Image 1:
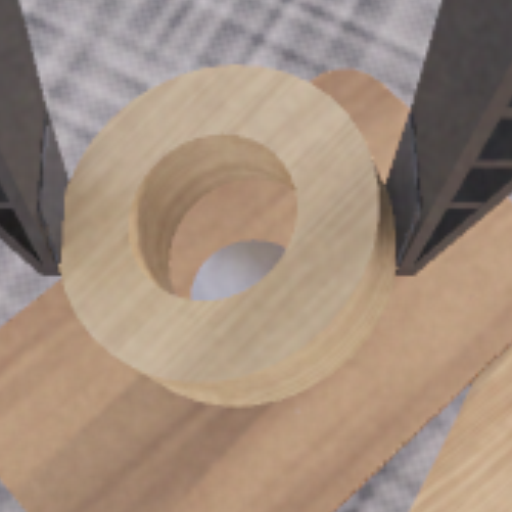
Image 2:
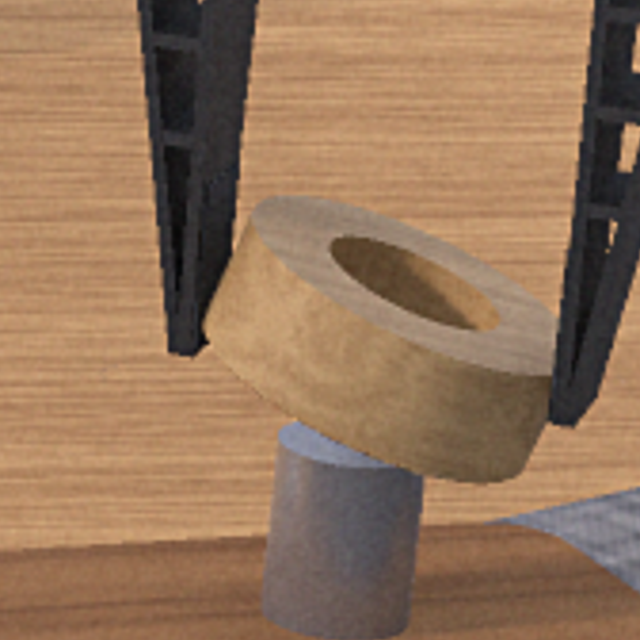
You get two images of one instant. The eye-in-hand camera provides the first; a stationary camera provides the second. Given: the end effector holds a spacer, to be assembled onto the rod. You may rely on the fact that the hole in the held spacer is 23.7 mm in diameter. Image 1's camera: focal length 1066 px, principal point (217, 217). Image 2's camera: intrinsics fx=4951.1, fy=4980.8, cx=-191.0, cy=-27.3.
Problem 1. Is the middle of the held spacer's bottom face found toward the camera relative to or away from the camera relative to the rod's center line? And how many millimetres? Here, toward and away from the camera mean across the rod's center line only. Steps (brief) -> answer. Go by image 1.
Image 1: leading end at (245, 253), rod at (255, 299)
Image 2: leading end at (364, 391), rod at (352, 443)
Let g be the gap along the axis, d the offset away from image 1's camera, and s the offset to the right in image 1
s ≈ -2.0 mm
In image 1 it looks 6.5 mm out along the axis: 0.33 g + 0.94 d + 0.02 s = 6.5
In image 2 it looks 6.7 mm out along the axis: 0.95 g - 0.29 d + 0.09 s = 6.7
Solving: g = 8.5 mm, d = 4.0 mm
Answer: 4.0 mm away

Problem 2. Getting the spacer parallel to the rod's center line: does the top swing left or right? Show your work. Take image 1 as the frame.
Leading end at (245, 253)
10 mm back along its center line: (224, 230)
If it were straight, that would be at (246, 226)
The difference has a component of 22.0 px left
At about 7.25 px/mm, that's 22.0 / 7.25 = 3.0 mm
Its top leans asin(3.0 / 10) = 17° that way, so its leading end points right
Answer: Right

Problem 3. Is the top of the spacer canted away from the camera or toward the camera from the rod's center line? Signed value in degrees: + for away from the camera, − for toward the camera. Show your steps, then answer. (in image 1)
Leading end at (245, 253)
10 mm back along its center line: (224, 230)
If it were straight, that would be at (246, 226)
The difference has a component of 3.9 px toward the camera
At about 6.68 px/mm, that's 3.9 / 6.68 = 0.6 mm
Its top leans asin(0.6 / 10) = 3° that way, so its leading end points away from the camera
Answer: -3

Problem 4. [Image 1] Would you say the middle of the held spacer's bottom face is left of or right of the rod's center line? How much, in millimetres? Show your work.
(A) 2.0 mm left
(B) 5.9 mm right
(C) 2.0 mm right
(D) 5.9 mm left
Leading end at (245, 253), rod at (255, 299)
Gap along the axis ≈ 8.4 mm
Pushed straight on, it lands at (243, 273)
Its miss has a component of 13.2 px left
Scale that way ≈ 6.55 px/mm
Offset = 13.2 / 6.55 = 2.0 mm
Answer: A

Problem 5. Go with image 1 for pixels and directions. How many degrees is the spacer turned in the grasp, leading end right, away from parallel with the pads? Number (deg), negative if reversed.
18
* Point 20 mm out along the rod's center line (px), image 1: (259, 250)
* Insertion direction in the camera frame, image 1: [0.00, 0.40, 0.92]
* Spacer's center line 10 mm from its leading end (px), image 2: (395, 323)
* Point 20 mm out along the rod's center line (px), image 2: (368, 294)
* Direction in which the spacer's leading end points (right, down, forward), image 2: [-0.37, 0.88, 0.29]
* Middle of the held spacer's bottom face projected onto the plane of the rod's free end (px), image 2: (357, 454)

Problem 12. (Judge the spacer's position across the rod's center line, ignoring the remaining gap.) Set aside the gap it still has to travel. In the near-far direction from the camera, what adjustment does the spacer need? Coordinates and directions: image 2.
Move it farther from the camera.

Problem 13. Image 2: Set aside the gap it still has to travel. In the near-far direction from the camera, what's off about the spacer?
It's too near the camera.
